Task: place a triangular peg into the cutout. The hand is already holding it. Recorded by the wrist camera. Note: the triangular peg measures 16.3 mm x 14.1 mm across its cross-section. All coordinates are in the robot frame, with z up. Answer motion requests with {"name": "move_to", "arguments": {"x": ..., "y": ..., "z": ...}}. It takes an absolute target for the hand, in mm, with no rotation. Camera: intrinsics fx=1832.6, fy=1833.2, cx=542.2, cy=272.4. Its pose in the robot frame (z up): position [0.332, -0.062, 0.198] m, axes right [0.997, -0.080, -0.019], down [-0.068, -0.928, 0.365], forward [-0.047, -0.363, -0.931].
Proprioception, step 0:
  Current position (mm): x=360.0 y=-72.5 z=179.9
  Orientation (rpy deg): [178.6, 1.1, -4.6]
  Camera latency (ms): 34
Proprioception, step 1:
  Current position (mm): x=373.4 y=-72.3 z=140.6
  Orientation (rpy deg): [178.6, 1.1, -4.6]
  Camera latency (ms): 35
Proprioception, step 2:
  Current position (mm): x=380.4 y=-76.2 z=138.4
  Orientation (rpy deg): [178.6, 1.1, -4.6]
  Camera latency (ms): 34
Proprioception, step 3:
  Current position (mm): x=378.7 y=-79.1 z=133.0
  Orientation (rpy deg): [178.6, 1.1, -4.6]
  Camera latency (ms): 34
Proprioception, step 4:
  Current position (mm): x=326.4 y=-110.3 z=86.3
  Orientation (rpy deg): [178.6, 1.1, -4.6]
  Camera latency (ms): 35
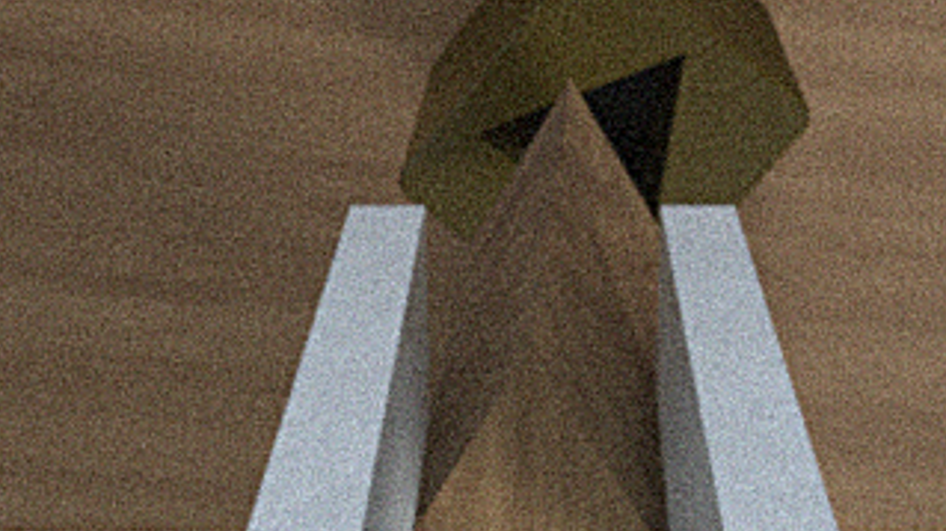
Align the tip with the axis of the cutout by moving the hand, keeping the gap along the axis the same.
{"name": "move_to", "arguments": {"x": 329.2, "y": -109.5, "z": 86.3}}

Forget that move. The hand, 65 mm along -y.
{"name": "move_to", "arguments": {"x": 326.4, "y": -175.3, "z": 86.3}}

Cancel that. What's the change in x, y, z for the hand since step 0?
x=-33.6 y=-37.8 z=-93.6

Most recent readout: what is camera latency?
35 ms
